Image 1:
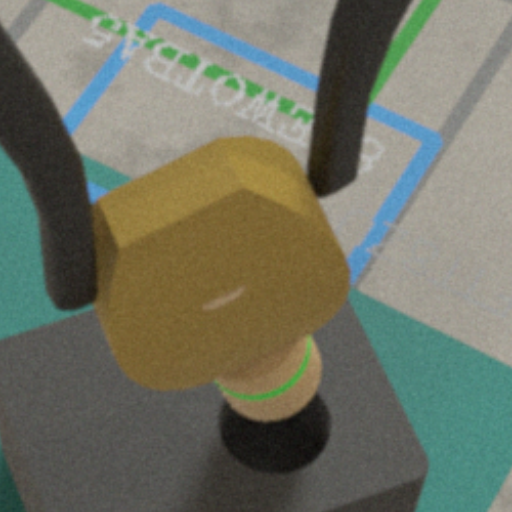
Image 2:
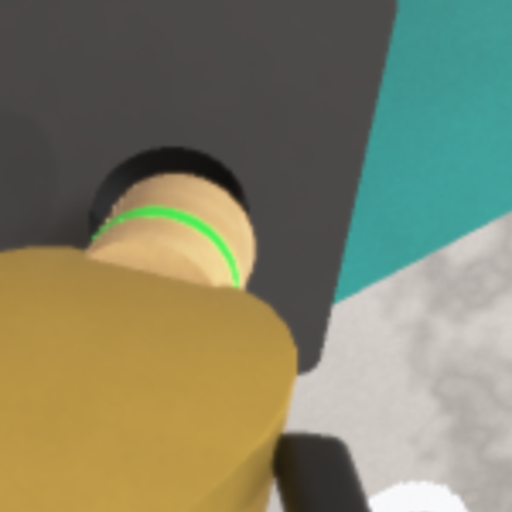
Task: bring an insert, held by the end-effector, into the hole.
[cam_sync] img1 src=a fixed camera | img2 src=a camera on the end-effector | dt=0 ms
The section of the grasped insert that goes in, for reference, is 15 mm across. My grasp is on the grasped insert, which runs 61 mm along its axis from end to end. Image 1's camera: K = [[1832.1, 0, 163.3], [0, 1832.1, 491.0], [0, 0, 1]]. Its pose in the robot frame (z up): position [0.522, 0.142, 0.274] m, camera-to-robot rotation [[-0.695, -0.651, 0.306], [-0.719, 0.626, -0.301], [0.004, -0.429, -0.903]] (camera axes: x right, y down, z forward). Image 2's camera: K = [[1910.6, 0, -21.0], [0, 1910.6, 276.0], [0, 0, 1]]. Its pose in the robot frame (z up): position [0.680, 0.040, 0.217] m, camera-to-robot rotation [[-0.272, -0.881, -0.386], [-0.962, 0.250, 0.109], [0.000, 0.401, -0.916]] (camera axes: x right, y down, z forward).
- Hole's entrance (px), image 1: (274, 423)
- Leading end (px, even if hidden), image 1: (271, 373)
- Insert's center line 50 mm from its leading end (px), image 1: (191, 232)
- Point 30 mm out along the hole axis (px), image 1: (287, 321)
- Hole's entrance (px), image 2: (169, 222)
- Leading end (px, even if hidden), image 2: (181, 241)
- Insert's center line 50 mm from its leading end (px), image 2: (53, 488)
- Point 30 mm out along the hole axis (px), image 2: (198, 345)
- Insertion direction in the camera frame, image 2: [0.00, -0.40, 0.92]
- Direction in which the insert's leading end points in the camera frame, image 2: [0.29, -0.40, 0.87]
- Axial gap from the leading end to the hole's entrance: 11.4 mm
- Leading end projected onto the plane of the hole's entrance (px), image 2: (170, 200)
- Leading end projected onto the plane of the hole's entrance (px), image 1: (266, 410)

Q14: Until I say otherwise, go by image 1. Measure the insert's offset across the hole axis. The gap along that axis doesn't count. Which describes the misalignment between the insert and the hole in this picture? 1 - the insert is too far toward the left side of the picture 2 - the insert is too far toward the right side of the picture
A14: 1

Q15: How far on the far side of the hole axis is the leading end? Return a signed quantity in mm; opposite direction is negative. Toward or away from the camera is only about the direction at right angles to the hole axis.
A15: 2.1

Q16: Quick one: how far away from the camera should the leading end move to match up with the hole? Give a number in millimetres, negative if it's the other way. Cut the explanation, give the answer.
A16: -2.1

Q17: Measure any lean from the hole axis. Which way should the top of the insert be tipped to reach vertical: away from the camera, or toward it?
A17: away

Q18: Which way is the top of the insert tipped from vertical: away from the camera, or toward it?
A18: toward

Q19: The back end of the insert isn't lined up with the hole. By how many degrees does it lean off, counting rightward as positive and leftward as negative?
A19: -13.1°

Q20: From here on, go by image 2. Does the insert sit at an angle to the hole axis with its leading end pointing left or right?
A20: Right

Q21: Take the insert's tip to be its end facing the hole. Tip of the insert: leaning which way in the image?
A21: Right
